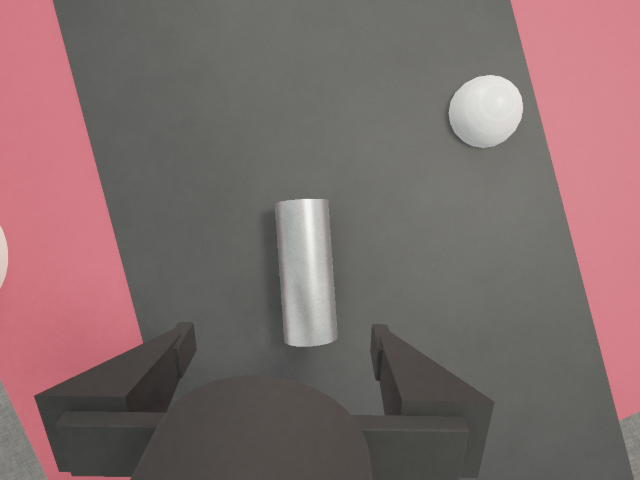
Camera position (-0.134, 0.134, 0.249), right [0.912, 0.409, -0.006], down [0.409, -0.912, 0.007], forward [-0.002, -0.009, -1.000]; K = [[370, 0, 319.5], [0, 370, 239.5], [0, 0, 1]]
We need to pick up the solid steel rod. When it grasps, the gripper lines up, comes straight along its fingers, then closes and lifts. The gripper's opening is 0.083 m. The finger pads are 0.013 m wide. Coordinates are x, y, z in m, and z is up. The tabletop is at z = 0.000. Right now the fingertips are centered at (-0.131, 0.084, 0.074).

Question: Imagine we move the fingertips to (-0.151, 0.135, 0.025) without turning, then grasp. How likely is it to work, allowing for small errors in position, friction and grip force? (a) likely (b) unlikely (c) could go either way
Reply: c

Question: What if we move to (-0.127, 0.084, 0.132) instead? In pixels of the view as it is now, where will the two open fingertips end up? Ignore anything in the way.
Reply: (145, 389) and (405, 392)

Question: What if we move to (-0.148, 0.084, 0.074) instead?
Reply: (163, 321) and (338, 323)

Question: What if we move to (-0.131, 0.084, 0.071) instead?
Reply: (198, 334) and (369, 336)
